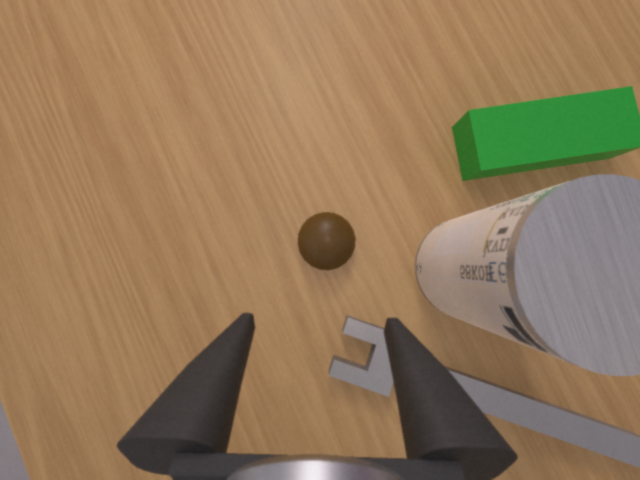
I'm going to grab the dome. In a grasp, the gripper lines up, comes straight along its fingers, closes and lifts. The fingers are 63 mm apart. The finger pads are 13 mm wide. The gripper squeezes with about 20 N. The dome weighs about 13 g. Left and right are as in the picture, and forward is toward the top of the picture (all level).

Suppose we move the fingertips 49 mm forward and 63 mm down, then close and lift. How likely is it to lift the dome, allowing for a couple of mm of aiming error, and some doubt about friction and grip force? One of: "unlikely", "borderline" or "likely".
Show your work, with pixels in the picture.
Open fingertips: [275, 233] and [363, 236]
Their height above the table: 12 mm
Way in: clear.
The fingers overlap it by 15 mm from their tips.
Width at the pads: 39 mm
Once gripped, the pads press on it about 20° from head-on.
Weight: about 13 g
Center of mass: [326, 240]
The pads can hold that.
Answer: likely

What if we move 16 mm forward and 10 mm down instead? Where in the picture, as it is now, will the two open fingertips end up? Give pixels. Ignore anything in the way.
[259, 285] and [380, 289]

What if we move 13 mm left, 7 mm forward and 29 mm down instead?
[243, 298] and [350, 302]

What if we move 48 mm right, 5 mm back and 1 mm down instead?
[354, 330] and [483, 334]
